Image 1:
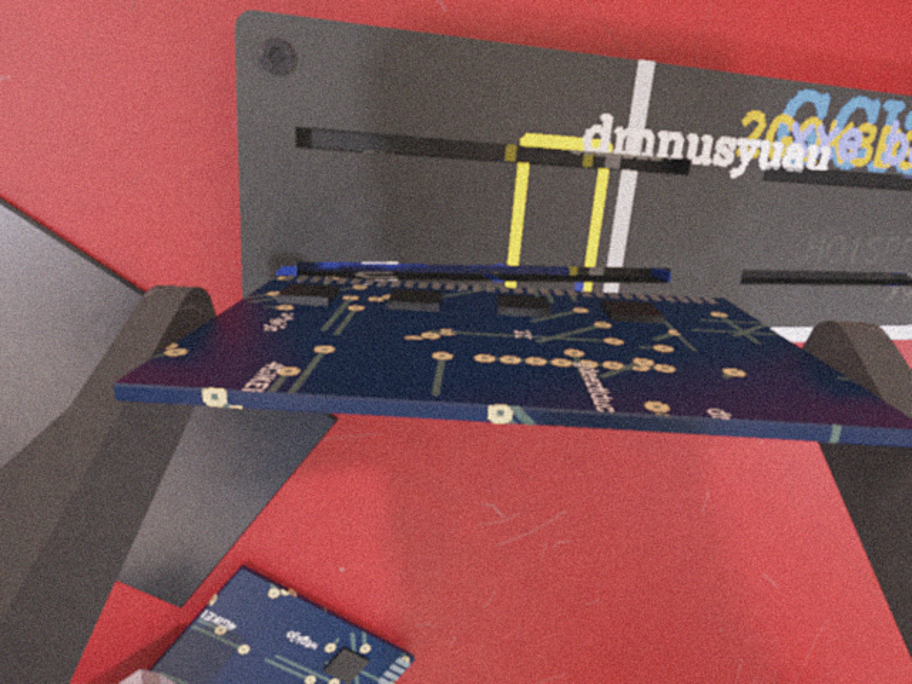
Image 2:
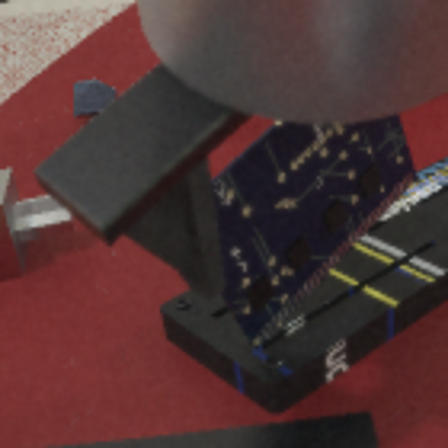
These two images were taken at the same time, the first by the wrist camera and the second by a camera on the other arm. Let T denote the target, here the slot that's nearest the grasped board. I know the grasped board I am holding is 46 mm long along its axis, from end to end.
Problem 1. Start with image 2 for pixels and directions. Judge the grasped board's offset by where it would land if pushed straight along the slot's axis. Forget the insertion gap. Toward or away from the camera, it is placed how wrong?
Too much toward the camera

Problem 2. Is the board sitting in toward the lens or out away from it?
in

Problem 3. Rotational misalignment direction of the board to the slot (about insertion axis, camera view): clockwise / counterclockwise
counterclockwise

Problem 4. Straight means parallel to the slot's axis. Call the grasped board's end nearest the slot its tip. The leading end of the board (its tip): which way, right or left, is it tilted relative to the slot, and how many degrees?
Right, 14°

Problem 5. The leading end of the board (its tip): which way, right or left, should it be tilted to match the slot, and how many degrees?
Left, 14°

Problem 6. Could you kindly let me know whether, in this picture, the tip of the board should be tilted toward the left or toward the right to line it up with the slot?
The tip should be tilted toward the left.

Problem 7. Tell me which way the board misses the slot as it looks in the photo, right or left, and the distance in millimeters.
Left, 3.5 millimeters

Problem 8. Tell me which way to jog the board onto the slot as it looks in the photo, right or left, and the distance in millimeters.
Right, 3.5 millimeters

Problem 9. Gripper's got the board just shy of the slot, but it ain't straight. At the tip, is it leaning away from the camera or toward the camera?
Away

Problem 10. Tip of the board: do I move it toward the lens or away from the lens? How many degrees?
Toward the lens, 14°
